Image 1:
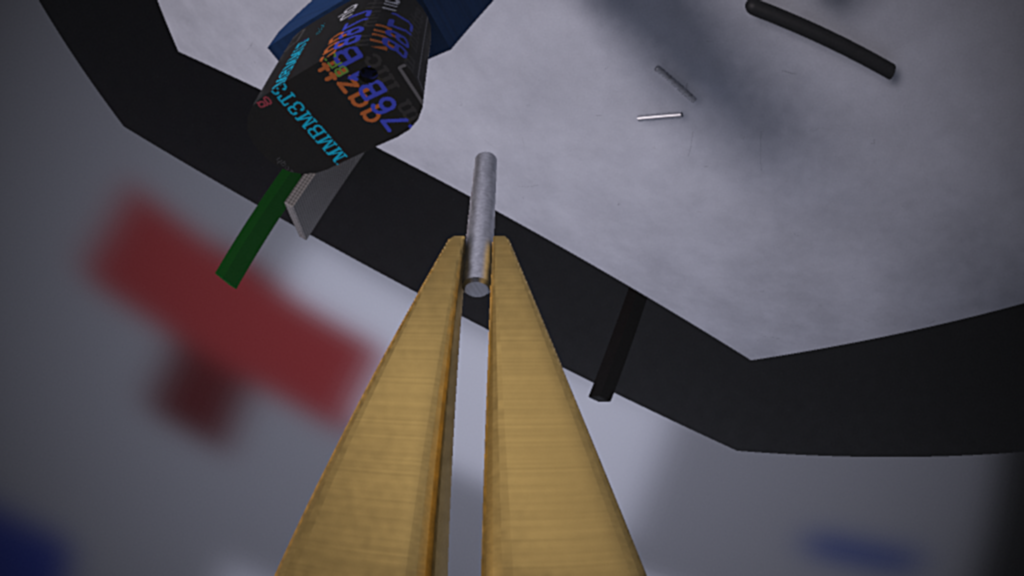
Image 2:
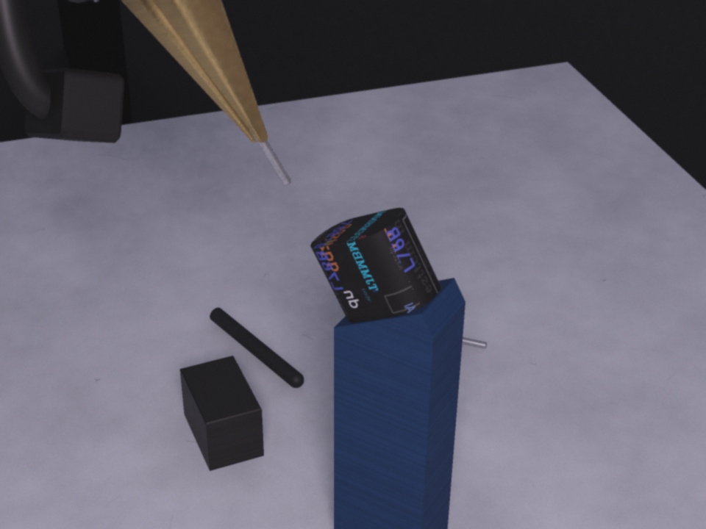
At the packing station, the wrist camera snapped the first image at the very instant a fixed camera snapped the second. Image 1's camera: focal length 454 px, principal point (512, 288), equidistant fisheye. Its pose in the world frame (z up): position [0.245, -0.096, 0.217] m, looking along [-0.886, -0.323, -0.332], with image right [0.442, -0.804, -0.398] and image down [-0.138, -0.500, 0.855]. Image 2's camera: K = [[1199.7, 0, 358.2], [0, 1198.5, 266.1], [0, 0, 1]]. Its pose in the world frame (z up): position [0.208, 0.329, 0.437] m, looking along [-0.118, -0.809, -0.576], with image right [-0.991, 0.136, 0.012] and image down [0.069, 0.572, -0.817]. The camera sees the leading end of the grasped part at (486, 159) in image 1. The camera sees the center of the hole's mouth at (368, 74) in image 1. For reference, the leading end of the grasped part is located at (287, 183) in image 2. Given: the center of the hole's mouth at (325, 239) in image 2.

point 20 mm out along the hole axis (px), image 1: (352, 131)
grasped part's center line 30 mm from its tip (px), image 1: (476, 286)
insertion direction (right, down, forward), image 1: [-0.08, -0.84, 0.53]
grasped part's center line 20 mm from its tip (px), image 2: (264, 144)
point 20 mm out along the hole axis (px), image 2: (304, 196)
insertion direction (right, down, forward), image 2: [0.42, 0.86, 0.29]
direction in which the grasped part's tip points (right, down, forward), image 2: [0.47, 0.78, 0.41]
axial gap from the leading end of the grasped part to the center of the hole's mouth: 22.8 mm
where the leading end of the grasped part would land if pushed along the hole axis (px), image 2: (311, 230)
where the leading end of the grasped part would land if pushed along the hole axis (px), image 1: (481, 92)
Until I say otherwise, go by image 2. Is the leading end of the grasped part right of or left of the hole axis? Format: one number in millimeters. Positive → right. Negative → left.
-3.7
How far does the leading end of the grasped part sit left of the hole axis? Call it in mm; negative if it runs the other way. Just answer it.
3.7
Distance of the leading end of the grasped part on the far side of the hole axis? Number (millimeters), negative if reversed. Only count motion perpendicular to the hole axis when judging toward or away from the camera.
24.4
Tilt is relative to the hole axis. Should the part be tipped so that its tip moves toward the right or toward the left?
Its tip should move toward the left.
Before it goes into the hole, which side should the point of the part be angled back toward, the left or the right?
It should be angled back toward the left.
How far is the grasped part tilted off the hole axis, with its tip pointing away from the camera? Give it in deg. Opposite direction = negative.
7
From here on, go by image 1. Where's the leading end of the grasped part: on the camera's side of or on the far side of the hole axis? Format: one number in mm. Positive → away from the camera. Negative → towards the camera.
2.0
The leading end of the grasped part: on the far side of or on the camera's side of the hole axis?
far side
